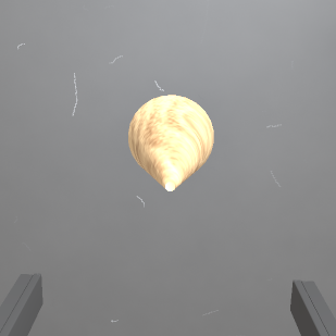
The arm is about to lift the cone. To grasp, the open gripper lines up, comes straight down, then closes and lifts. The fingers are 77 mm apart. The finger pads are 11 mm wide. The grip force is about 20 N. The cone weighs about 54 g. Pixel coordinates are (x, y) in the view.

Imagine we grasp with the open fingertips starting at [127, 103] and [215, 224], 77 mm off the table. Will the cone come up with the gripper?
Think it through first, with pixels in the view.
Way in: clear.
The fingers overlap it by 21 mm from their tips.
Width at the pads: 15 mm
Once gripped, the pads press on it about 15° from head-on.
Weight: about 54 g
Center of mass: [170, 147], 2 mm horizontally from the middle of where it's gripped
The pads can hold that.
Answer: Yes
